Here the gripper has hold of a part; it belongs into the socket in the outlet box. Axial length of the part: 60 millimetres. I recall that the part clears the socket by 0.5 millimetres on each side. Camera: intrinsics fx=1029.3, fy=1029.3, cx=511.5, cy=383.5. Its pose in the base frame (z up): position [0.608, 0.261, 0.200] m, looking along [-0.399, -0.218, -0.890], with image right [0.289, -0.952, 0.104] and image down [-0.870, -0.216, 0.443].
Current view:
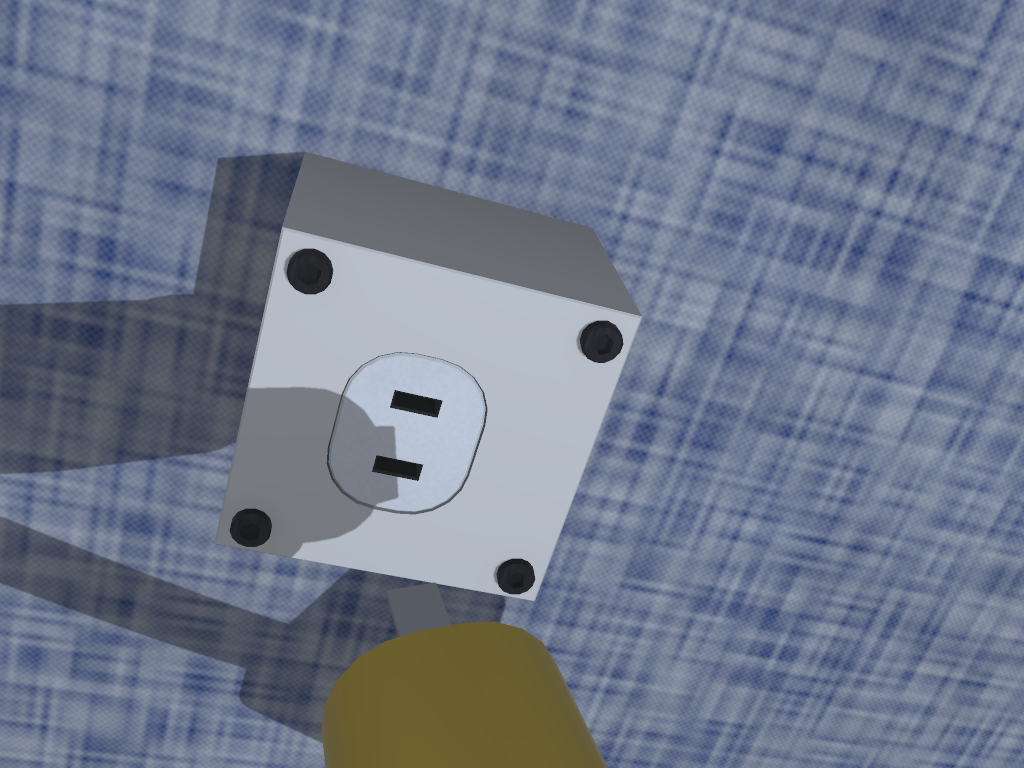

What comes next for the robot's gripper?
Swing the part's tail end 9.8 degrees left and 2.3 degrees to the far side, pivoting on its tip. Turn it 16.8 degrees clockwise, as seen from its tail end. Move the part 3.1 mm to the near side. Then guide it straight in.

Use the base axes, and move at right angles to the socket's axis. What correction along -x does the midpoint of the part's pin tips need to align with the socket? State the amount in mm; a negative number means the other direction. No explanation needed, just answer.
-2.9

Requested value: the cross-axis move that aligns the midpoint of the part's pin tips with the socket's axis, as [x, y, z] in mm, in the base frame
[2.9, 1.0, 0.0]

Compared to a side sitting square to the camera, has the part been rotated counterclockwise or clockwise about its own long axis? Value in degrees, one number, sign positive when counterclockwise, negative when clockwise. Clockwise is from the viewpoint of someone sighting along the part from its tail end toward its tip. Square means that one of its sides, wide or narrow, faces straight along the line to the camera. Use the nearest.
-11.2

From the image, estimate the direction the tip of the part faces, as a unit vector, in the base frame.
[-0.08, 0.15, -0.98]

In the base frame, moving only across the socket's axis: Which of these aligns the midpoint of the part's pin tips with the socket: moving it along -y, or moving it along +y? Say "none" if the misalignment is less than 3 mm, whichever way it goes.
none

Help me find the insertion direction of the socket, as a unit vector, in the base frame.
[0.00, 0.00, -1.00]

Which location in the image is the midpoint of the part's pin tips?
[413, 630]

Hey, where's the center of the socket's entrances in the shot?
[406, 436]

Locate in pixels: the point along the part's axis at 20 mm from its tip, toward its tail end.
[446, 737]

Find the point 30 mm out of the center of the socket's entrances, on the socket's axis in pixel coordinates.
[409, 539]

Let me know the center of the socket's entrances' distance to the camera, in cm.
17.5 cm

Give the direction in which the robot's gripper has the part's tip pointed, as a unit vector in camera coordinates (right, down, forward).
[-0.27, -0.40, 0.88]

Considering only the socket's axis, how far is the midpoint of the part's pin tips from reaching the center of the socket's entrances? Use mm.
46.0 mm

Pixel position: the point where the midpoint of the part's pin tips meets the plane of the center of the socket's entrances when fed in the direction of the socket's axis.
[408, 452]
